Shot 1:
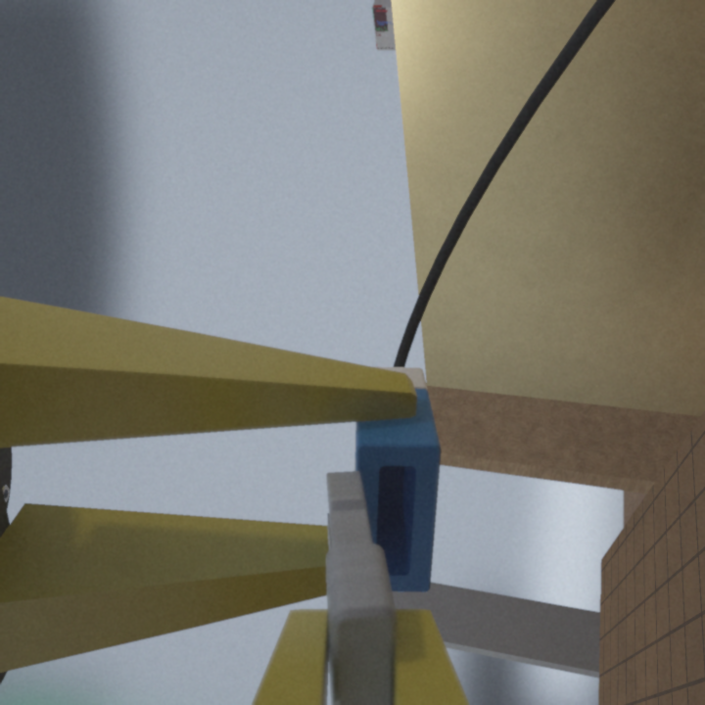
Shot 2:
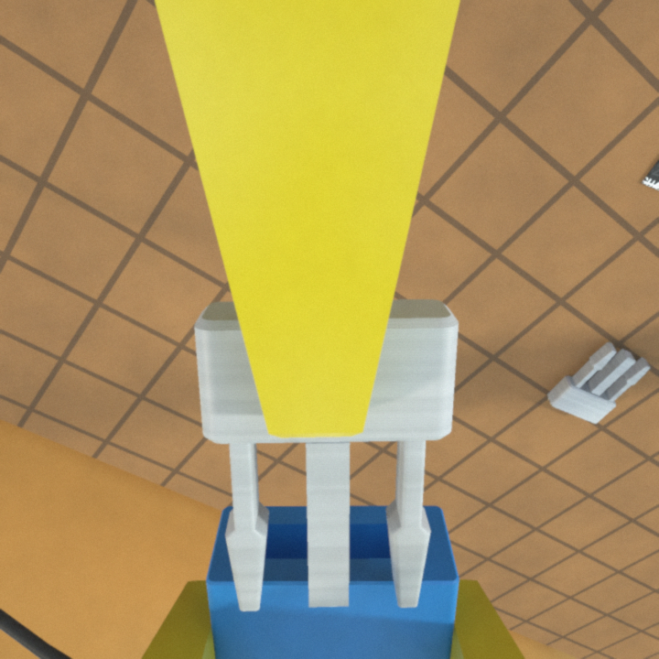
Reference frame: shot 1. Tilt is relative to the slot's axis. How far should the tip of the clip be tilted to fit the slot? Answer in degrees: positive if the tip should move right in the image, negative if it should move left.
+5°

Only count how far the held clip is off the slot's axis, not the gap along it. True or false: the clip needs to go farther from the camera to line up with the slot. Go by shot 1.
True

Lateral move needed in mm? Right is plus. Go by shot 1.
12 mm

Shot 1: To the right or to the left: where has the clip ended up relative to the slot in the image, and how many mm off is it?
To the left, 12 mm
